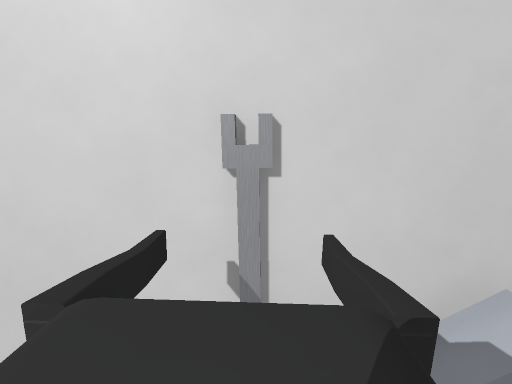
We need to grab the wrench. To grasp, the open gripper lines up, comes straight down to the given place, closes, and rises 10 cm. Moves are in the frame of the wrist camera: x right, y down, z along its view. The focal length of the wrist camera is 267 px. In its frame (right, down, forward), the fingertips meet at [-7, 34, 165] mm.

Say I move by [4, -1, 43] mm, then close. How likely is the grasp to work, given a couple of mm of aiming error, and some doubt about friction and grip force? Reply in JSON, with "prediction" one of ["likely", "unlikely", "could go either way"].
{"prediction": "could go either way"}
